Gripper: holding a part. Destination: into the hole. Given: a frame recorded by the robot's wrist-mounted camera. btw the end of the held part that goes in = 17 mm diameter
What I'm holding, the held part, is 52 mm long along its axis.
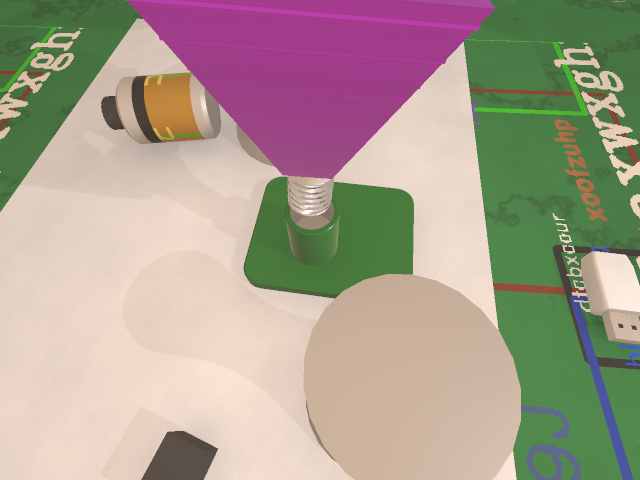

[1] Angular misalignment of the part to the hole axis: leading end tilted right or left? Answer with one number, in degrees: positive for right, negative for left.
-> -4.8
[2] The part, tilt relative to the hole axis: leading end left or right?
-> Left
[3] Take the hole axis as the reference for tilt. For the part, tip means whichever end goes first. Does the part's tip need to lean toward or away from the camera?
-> It needs to lean away from the camera.
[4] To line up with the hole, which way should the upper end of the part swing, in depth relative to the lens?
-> Toward the lens
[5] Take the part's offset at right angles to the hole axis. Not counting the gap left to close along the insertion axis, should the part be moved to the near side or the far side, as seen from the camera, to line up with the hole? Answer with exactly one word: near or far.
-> far
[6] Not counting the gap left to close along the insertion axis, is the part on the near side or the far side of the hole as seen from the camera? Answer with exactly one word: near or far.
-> near
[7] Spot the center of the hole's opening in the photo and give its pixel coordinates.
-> (312, 210)
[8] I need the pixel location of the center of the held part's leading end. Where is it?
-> (309, 200)
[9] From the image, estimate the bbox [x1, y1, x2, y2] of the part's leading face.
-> [289, 186, 329, 216]
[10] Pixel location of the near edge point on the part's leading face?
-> (310, 216)
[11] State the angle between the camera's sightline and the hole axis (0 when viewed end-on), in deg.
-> 34.0°
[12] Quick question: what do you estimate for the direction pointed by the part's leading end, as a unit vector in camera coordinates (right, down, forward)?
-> [-0.06, 0.59, 0.81]
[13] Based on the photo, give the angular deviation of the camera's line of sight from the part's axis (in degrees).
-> 42.7°
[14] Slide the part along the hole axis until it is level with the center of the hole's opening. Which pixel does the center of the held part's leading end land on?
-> (310, 212)
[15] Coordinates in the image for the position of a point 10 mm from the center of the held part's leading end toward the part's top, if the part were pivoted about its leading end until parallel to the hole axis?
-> (308, 184)
